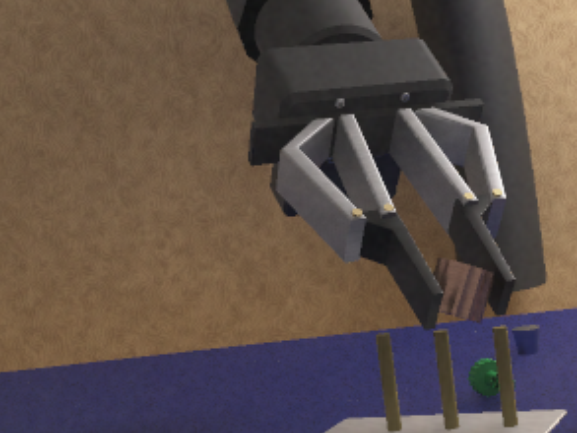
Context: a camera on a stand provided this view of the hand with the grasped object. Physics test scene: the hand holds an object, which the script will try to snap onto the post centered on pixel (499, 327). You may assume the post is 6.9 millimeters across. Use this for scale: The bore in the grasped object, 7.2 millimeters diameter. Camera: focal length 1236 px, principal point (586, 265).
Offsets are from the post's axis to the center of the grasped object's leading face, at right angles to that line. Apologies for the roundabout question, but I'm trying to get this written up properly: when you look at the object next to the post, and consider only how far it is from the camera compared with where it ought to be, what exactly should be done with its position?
Move it farther from the camera
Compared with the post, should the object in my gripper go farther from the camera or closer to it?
It should go farther from the camera.
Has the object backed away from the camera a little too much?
No
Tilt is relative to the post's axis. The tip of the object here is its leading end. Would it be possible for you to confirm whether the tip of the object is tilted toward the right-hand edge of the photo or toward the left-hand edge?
It is tilted toward the left-hand edge.
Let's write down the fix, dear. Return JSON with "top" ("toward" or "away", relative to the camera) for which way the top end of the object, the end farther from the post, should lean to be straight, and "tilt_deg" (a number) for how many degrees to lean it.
{"top": "toward", "tilt_deg": 11}
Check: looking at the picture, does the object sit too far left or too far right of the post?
Too far left
